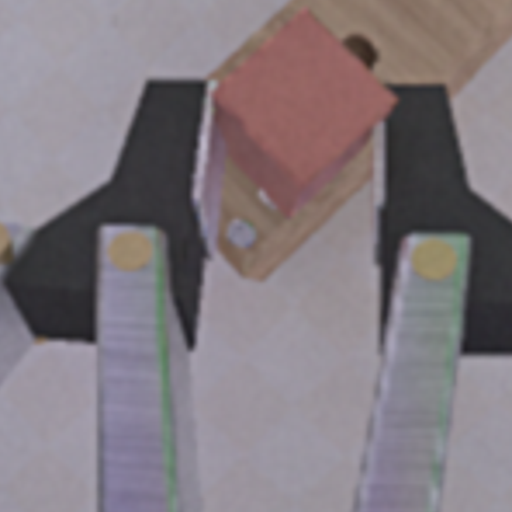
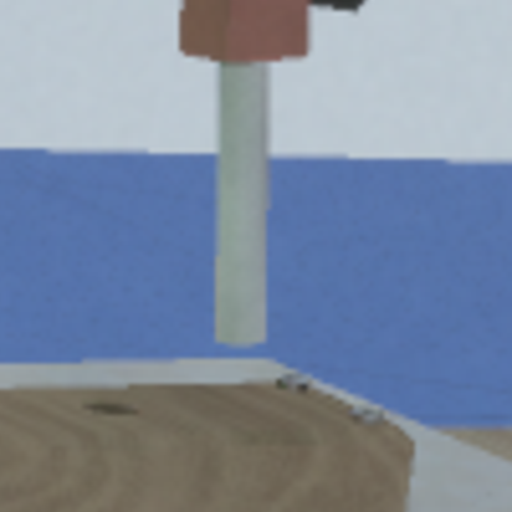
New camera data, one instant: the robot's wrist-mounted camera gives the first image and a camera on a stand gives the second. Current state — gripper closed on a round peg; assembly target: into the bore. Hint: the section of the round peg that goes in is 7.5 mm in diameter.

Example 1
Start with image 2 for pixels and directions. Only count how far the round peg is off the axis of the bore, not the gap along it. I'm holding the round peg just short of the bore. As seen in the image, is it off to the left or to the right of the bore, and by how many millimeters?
To the right, 18 mm

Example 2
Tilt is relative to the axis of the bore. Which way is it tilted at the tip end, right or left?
right

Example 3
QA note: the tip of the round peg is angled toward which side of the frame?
Right

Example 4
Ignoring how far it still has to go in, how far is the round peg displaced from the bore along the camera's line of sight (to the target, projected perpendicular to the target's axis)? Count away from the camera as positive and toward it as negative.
+22 mm

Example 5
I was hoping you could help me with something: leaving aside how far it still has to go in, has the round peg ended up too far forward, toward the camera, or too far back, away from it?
back

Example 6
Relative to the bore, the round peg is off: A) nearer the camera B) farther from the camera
B
